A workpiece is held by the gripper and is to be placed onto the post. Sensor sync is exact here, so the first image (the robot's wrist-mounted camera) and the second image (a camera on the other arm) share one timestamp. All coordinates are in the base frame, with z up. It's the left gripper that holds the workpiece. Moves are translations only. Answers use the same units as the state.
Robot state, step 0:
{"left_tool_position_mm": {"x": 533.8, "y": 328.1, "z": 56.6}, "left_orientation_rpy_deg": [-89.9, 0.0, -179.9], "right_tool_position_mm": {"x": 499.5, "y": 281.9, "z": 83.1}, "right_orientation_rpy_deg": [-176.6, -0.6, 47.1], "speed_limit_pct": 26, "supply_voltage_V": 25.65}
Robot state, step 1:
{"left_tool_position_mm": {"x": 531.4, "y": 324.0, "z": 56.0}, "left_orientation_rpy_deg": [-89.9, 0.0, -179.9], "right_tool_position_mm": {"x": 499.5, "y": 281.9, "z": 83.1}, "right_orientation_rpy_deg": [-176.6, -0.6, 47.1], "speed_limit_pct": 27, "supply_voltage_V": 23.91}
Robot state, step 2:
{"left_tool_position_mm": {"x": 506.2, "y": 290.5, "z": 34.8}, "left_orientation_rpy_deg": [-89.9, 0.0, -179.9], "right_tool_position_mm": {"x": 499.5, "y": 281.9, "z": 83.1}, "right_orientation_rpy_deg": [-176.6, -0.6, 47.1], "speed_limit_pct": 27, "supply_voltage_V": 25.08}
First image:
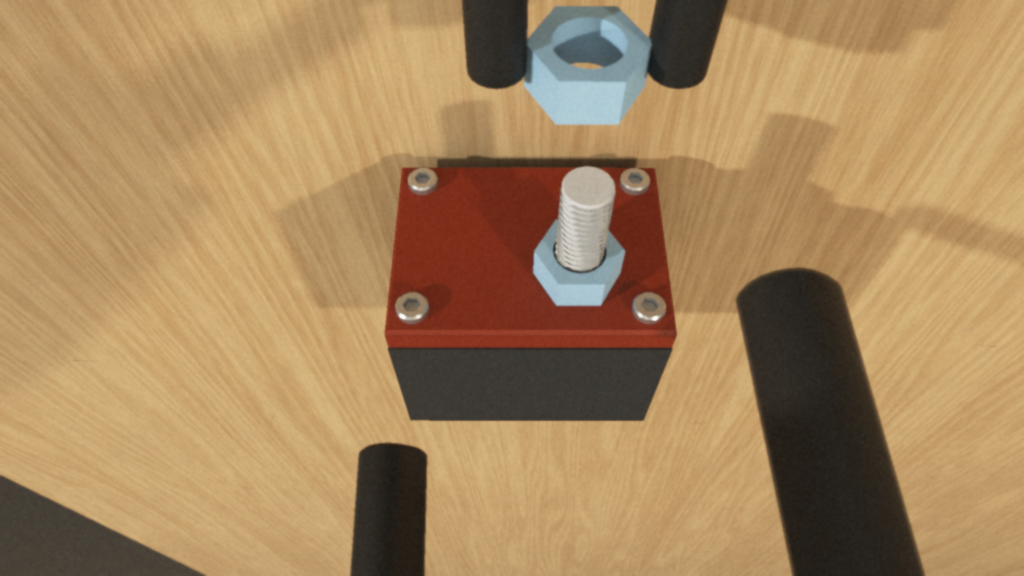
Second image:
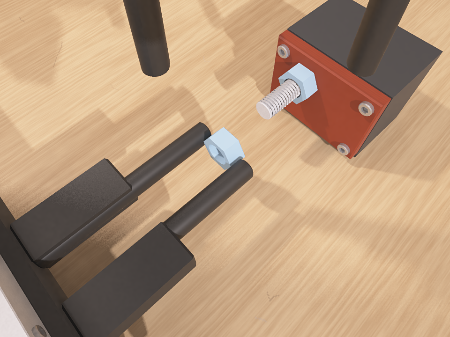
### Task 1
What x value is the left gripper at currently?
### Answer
506.2 mm
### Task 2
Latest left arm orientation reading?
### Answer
[-89.9, 0.0, -179.9]
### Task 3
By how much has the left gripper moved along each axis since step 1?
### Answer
{"x": -25.2, "y": -33.5, "z": -21.2}
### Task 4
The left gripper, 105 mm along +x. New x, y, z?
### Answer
{"x": 611.2, "y": 290.5, "z": 34.8}
